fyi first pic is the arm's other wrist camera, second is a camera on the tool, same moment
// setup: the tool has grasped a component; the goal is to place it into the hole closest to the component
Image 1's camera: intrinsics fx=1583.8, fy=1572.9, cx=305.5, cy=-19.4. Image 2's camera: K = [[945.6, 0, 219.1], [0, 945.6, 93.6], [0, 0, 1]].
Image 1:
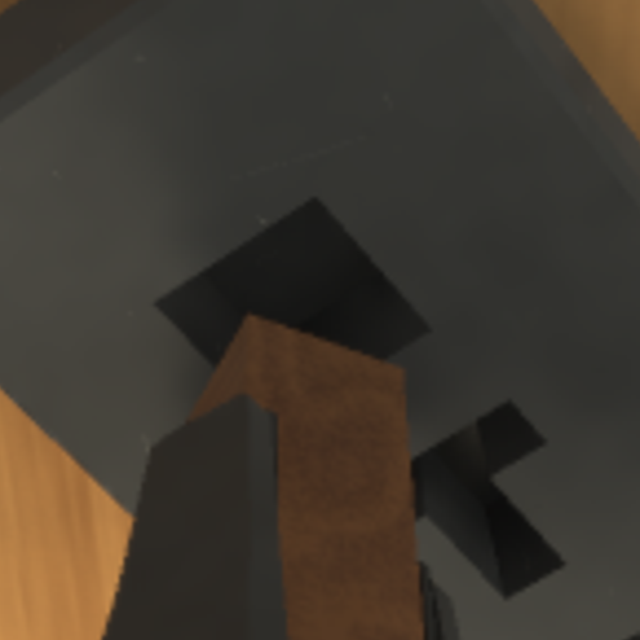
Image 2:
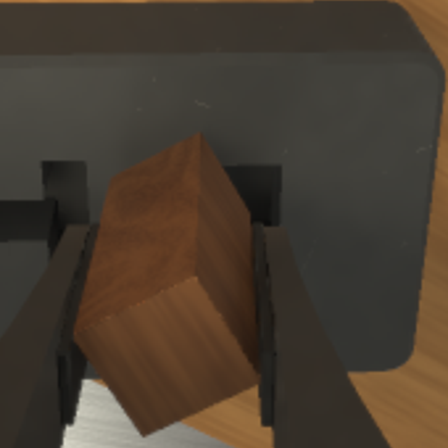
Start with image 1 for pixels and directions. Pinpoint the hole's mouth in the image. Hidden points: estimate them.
(294, 316)
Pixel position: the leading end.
(291, 398)
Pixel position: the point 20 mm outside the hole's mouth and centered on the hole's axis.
(305, 453)
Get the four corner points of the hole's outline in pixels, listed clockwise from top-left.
(152, 303), (316, 195), (432, 330), (273, 429)
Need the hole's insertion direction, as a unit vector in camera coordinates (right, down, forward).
[-0.06, -0.39, 0.92]
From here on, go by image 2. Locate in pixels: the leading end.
(181, 195)
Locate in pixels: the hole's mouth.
(221, 217)
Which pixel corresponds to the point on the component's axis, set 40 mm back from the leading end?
(169, 338)
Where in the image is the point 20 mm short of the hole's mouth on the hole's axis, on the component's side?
(227, 291)
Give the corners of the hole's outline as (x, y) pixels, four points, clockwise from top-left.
(160, 166), (282, 164), (278, 265), (163, 267)
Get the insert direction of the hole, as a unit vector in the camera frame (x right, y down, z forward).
[-0.05, -0.42, 0.90]
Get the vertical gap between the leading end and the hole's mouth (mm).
1.7 mm
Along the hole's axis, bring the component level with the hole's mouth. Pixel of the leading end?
(180, 190)
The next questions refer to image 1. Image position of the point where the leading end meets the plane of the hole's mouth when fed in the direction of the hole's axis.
(290, 387)
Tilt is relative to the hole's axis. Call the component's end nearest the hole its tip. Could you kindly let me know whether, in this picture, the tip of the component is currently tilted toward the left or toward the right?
The tip is tilted toward the right.
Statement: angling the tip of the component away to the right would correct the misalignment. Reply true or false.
false
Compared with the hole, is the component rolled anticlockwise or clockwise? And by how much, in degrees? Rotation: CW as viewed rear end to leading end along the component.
Anticlockwise, 29.1 degrees
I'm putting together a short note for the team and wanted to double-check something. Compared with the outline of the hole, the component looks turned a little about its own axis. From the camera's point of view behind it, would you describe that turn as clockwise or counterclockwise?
Counterclockwise
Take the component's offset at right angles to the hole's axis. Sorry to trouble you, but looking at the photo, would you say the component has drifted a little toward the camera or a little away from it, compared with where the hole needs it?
away
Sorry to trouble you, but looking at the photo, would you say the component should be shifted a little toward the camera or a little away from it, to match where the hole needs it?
toward
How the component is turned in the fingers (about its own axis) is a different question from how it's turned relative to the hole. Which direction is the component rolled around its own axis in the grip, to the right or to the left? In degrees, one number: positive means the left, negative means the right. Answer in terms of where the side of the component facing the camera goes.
29.1
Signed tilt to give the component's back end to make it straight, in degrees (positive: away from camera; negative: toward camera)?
-5.1°
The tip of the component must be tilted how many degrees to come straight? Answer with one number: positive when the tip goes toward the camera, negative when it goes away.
-5.1°
